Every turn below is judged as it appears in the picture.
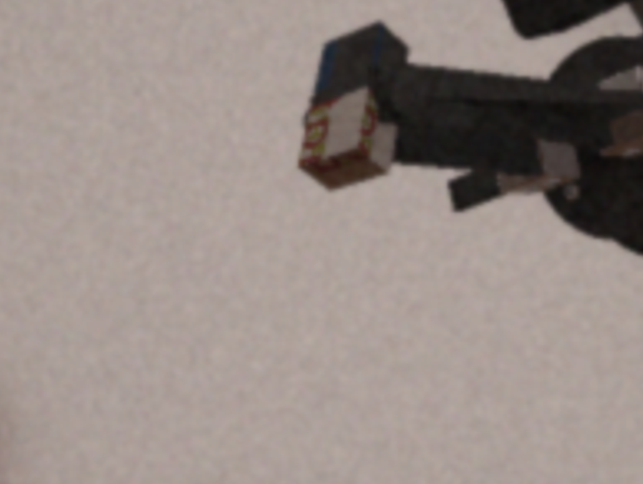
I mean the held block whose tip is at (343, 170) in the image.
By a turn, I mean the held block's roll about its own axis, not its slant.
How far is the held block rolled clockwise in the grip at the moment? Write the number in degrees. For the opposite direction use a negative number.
8
